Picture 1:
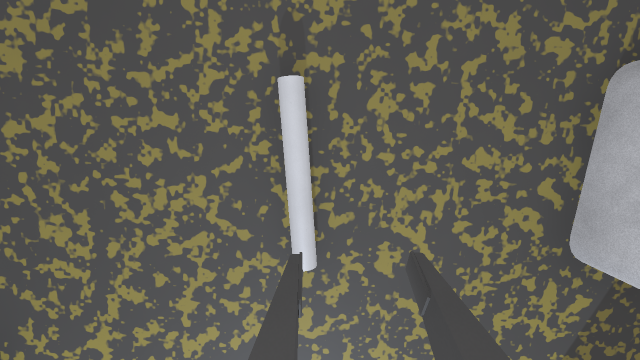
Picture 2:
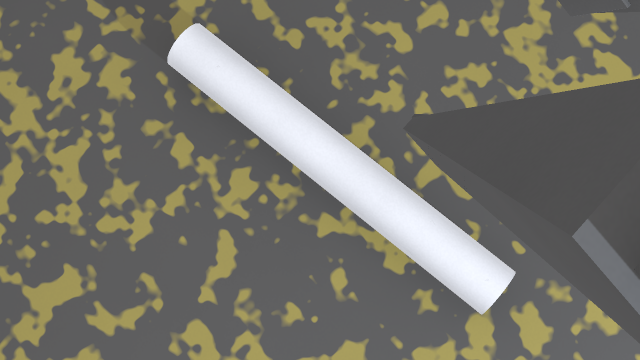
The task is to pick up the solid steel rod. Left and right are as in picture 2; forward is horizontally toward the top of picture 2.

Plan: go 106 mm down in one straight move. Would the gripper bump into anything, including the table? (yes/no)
yes
